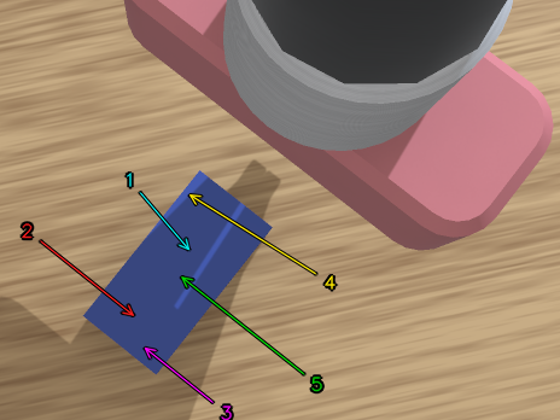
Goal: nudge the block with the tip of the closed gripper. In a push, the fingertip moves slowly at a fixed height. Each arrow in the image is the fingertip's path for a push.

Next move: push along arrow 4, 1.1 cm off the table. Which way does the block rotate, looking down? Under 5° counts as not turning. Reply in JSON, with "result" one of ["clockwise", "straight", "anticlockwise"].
{"result": "anticlockwise"}
